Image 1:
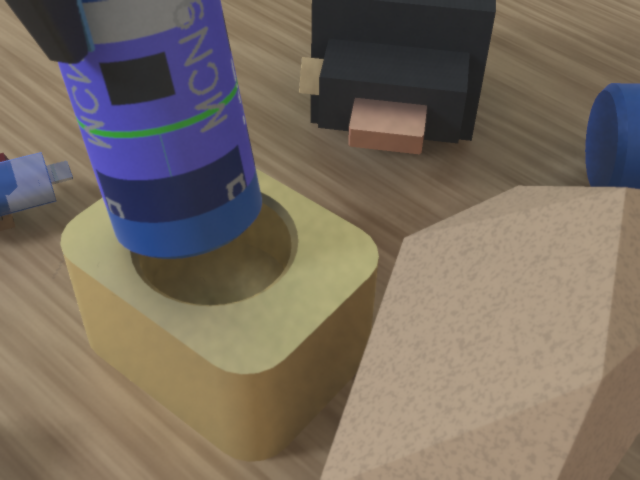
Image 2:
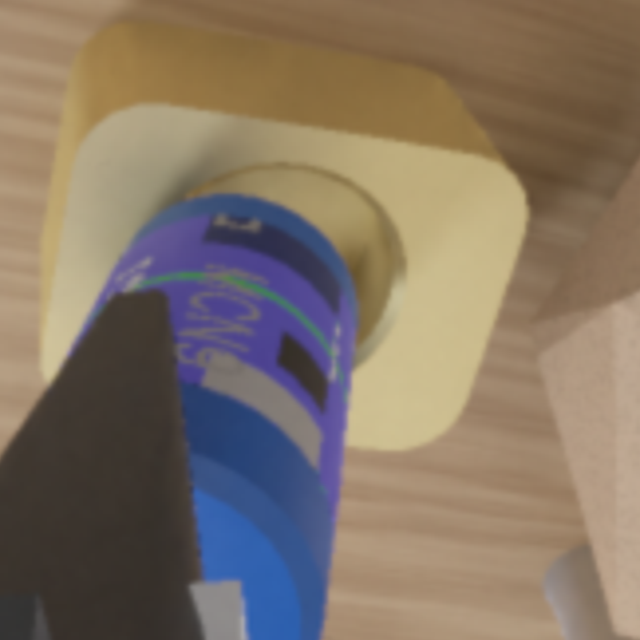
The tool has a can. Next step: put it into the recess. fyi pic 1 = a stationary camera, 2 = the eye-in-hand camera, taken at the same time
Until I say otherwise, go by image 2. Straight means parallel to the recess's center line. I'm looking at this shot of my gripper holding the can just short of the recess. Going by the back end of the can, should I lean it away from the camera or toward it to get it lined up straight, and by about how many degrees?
Away from the camera, 10°
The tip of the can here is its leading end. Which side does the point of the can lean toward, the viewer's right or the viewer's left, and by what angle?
The viewer's right, 12°
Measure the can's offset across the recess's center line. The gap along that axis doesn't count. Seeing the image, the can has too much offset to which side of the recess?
The left
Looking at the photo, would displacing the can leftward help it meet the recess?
No
